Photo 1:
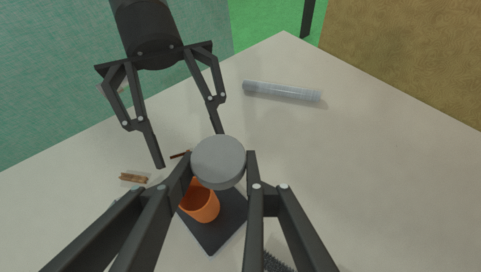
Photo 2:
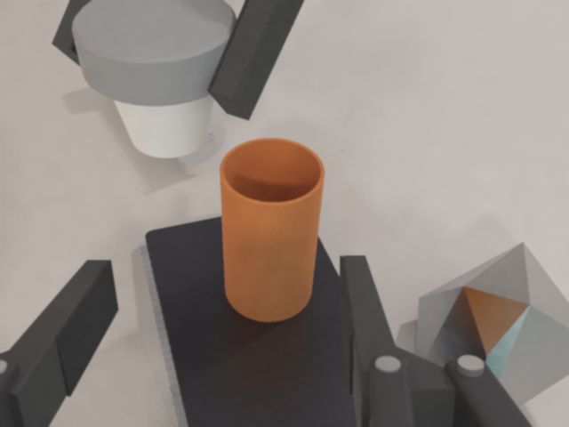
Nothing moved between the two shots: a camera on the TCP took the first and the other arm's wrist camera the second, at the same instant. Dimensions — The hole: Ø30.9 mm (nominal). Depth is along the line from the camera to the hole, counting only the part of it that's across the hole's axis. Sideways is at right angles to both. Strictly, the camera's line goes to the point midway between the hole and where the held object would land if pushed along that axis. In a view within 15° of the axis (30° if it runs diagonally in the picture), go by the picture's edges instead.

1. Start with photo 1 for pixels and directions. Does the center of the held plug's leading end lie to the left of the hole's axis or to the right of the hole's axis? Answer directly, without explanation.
right
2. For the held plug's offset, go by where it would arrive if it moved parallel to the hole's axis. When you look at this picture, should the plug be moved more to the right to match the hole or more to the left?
left
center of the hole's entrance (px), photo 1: (193, 193)
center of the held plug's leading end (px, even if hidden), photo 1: (223, 175)
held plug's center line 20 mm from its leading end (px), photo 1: (221, 166)
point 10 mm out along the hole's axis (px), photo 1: (190, 190)
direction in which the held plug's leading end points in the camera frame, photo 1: [0.04, 0.54, 0.84]
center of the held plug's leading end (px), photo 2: (170, 133)
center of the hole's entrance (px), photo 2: (272, 169)
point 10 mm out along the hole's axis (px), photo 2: (273, 144)
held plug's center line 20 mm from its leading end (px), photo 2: (163, 76)
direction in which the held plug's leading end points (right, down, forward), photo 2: [-0.03, 0.71, 0.71]
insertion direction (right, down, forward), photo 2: [-0.04, 0.72, 0.69]
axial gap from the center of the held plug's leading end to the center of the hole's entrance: 12.0 mm
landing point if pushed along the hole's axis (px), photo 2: (173, 164)
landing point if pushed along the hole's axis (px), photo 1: (225, 180)
